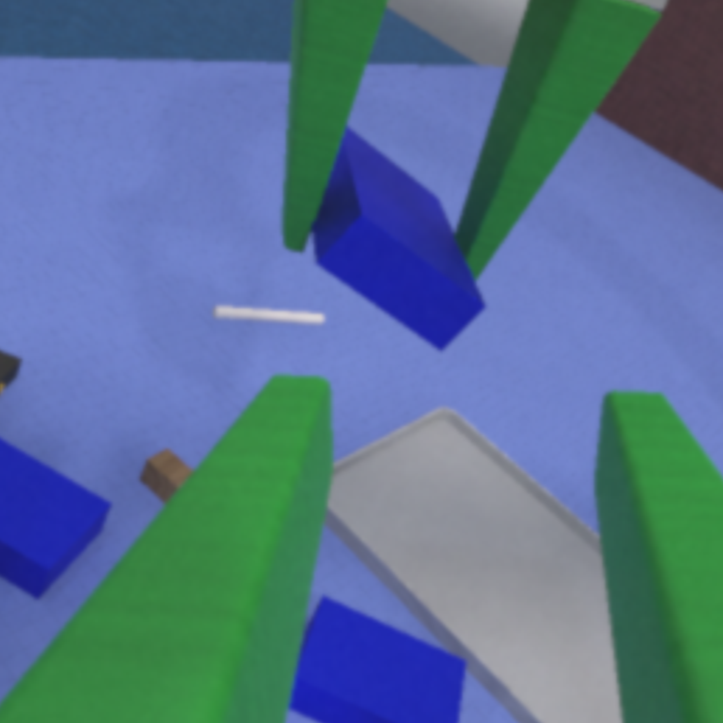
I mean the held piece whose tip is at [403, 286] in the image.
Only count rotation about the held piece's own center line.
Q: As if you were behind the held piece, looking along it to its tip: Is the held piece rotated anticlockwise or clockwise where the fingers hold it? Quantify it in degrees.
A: Anticlockwise, 25°

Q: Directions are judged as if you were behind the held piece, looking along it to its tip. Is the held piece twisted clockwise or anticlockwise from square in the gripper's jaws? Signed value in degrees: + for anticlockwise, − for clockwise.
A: 25

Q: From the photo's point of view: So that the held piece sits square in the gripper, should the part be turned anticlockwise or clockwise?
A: Anticlockwise

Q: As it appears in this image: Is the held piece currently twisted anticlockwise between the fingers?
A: No
